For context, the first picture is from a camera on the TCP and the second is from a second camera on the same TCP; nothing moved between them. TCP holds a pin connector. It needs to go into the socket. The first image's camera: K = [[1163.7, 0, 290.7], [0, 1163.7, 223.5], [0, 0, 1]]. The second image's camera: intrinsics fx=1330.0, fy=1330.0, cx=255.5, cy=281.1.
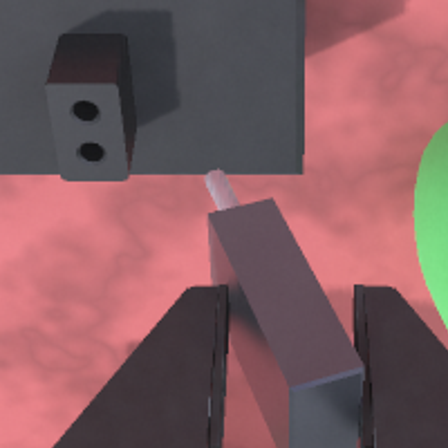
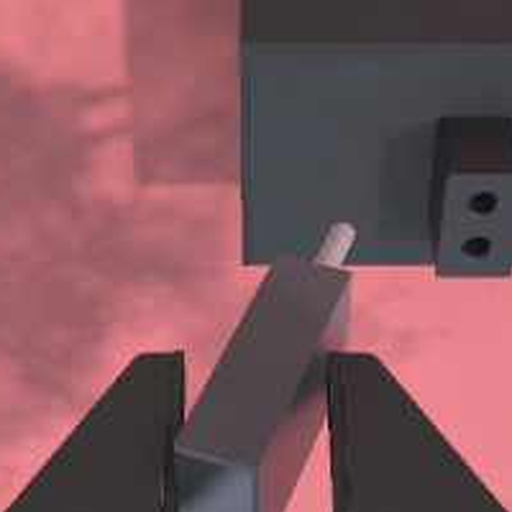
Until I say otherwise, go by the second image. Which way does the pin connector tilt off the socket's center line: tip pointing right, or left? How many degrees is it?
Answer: right, 20°

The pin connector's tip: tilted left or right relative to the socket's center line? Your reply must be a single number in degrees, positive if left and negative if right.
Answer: -20

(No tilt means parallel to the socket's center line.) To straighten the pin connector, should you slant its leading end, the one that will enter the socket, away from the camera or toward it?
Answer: toward

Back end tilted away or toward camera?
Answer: toward

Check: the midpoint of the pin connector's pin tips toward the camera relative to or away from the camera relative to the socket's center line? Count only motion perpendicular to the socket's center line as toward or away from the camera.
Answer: toward

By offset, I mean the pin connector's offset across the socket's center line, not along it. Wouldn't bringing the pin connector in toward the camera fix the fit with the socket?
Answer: No
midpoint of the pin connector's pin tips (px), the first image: x=215, y=198
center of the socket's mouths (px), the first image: x=88, y=134
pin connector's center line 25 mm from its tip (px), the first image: x=309, y=390
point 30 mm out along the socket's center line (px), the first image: x=39, y=367
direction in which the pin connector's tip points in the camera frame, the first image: [-0.35, -0.63, 0.69]
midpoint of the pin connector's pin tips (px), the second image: x=341, y=255
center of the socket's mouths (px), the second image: x=480, y=227
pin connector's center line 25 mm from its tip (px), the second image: x=234, y=472
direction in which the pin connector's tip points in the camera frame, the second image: [0.35, -0.63, 0.70]
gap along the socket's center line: 6.6 mm
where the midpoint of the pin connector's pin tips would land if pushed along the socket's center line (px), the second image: x=338, y=204
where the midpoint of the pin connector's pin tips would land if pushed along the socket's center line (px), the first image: x=219, y=154
